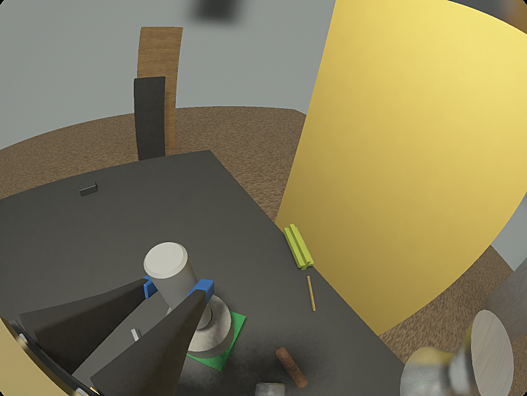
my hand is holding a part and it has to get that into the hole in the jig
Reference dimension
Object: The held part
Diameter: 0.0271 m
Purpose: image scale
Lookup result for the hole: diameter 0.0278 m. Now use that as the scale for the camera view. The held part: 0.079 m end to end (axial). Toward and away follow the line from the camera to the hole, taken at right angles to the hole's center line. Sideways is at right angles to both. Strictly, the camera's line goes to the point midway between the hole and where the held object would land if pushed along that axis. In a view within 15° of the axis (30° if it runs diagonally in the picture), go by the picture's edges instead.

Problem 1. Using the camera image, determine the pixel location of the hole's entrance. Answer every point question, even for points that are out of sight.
[198, 315]
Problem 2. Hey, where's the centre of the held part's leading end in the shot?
[196, 316]
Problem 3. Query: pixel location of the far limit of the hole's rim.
[191, 304]
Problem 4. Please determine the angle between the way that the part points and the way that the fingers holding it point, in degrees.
57
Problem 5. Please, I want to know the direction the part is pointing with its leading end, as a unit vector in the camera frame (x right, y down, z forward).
[-0.01, 0.83, 0.55]
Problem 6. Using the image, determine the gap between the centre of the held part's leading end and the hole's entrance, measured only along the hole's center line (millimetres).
16.3
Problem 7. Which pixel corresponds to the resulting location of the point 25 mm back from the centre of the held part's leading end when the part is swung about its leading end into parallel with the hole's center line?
[188, 302]
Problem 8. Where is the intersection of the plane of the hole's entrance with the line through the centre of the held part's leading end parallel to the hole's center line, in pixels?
[200, 323]
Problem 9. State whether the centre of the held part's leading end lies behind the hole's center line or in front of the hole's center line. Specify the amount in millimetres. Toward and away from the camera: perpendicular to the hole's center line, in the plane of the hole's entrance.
8.7 mm in front
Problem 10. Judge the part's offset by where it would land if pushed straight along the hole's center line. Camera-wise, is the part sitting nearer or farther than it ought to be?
nearer
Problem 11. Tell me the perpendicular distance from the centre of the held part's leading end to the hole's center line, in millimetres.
8.9
